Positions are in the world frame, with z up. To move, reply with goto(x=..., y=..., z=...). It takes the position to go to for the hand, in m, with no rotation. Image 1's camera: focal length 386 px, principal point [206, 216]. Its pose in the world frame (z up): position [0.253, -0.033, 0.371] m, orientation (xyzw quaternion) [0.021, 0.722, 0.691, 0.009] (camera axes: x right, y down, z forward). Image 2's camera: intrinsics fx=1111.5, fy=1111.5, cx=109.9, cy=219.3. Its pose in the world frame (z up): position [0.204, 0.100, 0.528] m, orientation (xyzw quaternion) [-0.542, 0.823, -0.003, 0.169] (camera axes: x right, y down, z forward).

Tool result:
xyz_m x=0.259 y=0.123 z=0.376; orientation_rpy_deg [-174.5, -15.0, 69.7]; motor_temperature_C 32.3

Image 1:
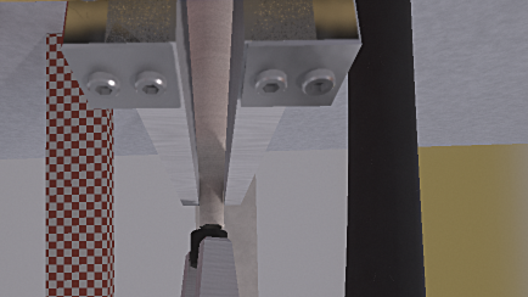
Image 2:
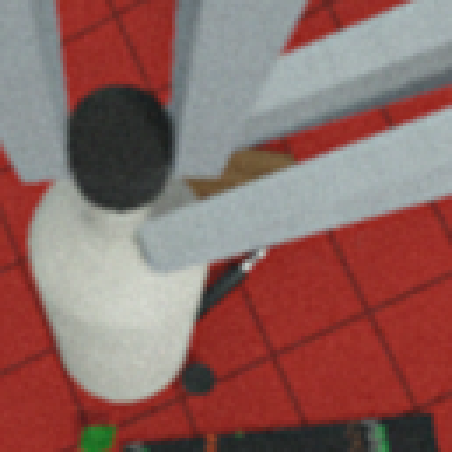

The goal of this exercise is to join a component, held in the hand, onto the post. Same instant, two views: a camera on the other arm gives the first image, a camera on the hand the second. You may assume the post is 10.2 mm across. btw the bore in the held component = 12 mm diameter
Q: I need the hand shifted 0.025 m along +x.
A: goto(x=0.284, y=0.123, z=0.376)
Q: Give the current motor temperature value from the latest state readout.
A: 32.3 C
